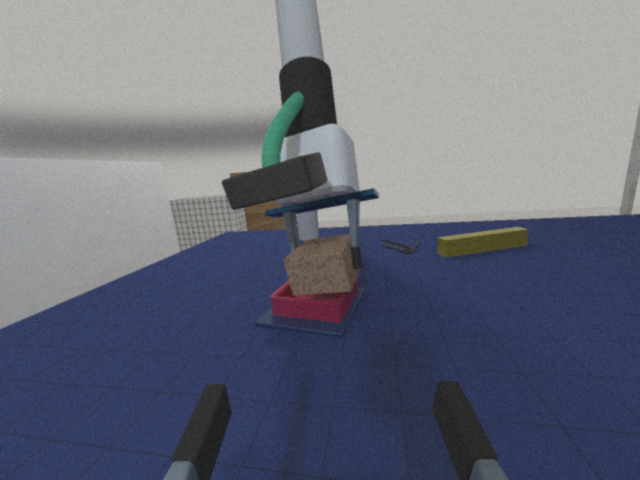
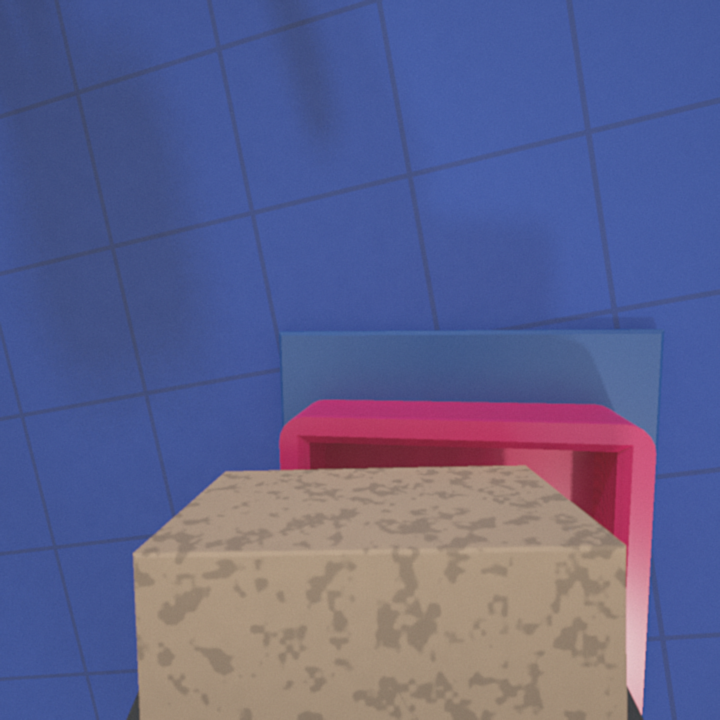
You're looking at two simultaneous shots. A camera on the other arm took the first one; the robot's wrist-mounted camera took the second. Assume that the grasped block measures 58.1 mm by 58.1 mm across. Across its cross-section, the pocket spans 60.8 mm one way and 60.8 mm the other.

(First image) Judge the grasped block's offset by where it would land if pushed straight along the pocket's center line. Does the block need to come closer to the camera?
No.
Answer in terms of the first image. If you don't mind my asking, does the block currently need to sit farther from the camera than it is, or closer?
farther
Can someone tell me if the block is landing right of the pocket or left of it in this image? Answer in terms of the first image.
It's landing right of it.
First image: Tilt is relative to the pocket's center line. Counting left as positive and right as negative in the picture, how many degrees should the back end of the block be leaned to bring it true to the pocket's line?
-9°
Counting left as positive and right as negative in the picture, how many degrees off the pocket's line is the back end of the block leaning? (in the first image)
9°
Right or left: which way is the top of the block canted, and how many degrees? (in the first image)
Left, 9 degrees
